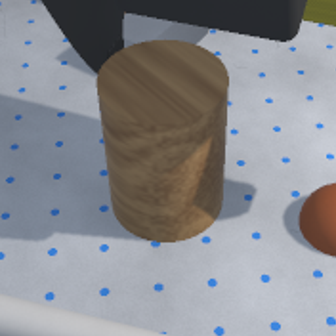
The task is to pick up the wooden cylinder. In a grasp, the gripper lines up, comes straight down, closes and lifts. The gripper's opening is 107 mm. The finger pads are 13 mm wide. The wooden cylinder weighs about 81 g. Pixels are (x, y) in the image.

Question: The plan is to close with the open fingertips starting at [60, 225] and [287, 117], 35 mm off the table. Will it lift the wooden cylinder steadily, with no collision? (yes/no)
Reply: yes
